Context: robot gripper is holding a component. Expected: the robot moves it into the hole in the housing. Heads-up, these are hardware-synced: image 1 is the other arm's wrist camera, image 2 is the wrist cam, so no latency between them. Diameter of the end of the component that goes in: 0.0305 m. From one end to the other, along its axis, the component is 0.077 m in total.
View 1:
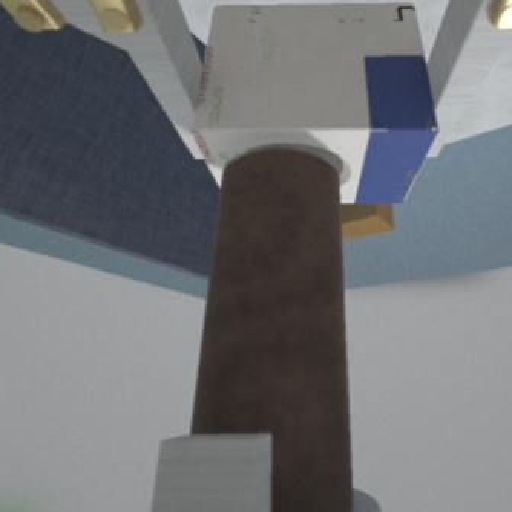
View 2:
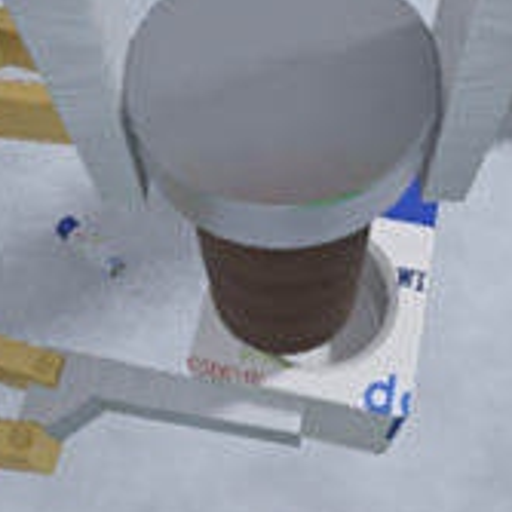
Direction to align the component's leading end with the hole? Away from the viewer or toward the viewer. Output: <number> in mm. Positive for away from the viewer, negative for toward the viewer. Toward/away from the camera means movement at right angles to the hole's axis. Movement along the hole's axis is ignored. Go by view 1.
6.7
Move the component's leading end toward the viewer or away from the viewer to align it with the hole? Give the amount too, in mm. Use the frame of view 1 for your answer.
6.7 mm away
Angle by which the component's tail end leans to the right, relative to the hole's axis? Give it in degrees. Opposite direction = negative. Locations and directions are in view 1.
0
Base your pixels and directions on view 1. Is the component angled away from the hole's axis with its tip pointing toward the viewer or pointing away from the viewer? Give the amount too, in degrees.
0°
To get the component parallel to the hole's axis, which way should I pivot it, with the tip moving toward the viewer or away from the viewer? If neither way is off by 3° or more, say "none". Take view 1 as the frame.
none
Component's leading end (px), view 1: (281, 172)
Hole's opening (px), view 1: (289, 174)
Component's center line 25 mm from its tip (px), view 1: (277, 270)
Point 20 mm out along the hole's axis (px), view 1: (287, 244)
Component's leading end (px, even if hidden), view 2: (284, 286)
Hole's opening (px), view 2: (317, 291)
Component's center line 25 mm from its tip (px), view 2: (283, 237)
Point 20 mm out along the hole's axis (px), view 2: (320, 254)
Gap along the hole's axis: 2.8 mm
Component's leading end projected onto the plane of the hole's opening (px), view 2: (284, 291)
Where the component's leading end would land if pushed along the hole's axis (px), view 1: (282, 163)
